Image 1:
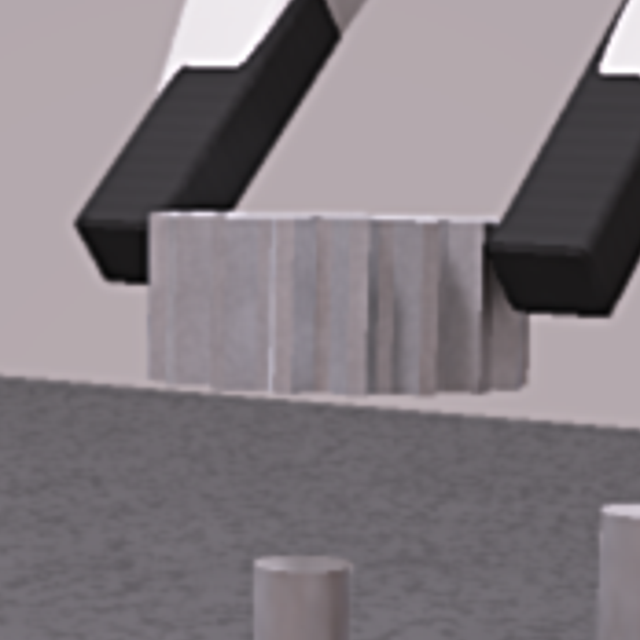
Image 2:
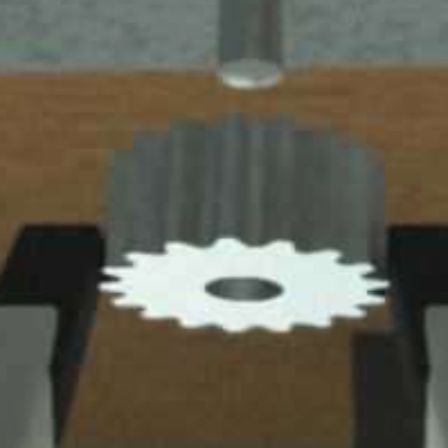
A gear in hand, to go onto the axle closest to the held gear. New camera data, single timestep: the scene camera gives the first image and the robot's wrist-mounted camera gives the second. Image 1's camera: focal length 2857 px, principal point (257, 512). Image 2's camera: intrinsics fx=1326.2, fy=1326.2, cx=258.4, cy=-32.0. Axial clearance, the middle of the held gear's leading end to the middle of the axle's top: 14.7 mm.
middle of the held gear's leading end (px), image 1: (337, 381)
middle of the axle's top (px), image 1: (303, 563)
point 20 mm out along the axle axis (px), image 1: (307, 322)
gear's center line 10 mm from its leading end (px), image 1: (339, 261)
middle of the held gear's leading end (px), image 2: (247, 172)
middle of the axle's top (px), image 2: (250, 73)
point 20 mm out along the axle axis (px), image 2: (248, 231)
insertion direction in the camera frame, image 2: [0.00, -0.87, 0.49]
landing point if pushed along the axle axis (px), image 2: (248, 56)
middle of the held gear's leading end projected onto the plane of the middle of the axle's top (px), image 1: (334, 555)
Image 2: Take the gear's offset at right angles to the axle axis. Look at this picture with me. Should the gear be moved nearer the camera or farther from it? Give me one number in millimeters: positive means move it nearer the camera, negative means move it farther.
-5.0 mm
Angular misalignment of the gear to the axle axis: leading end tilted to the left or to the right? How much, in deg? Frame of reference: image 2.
right, 1 degree
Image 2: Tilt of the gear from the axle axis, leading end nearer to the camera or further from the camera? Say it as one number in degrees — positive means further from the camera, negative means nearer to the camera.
2
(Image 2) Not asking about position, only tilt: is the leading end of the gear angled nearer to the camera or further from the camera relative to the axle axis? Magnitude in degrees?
further, 2 degrees
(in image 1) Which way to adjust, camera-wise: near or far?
Near.
